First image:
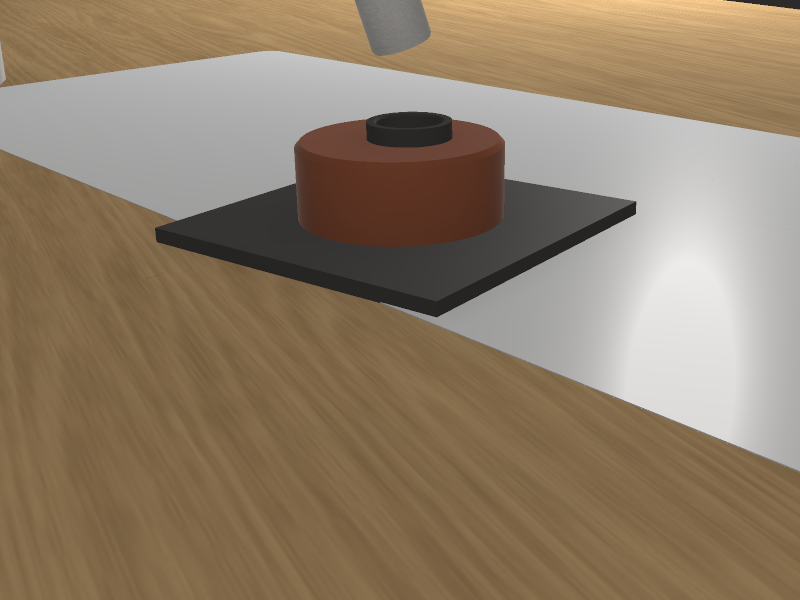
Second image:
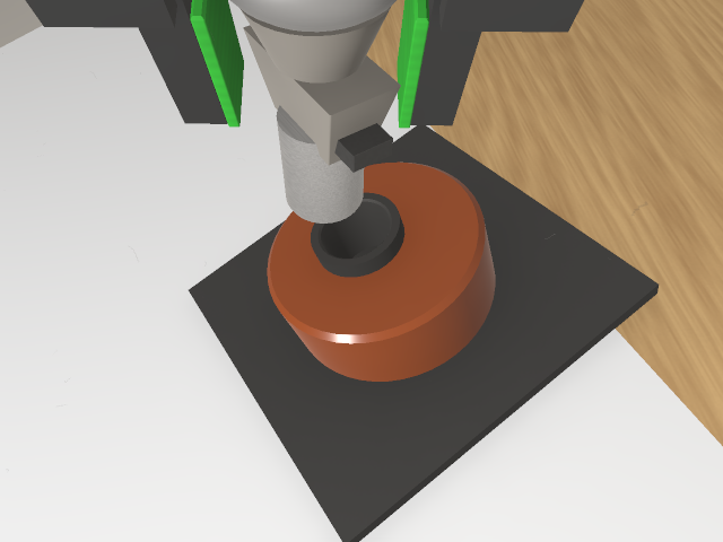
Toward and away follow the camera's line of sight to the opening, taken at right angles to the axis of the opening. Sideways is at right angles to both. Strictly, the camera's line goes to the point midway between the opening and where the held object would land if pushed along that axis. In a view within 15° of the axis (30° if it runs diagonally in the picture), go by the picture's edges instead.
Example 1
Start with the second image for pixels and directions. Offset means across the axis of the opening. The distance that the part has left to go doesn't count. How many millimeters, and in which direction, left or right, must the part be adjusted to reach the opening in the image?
3 mm, right
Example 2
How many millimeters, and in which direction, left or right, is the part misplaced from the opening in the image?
3 mm, left
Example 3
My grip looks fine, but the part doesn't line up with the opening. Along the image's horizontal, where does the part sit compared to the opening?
To the left of it.
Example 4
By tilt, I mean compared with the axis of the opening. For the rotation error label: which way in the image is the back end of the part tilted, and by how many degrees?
Right, 17°
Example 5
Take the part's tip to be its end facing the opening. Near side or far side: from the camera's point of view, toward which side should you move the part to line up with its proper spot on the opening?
Far side
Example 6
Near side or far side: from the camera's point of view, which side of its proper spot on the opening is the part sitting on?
Near side
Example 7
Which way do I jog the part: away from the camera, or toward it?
away
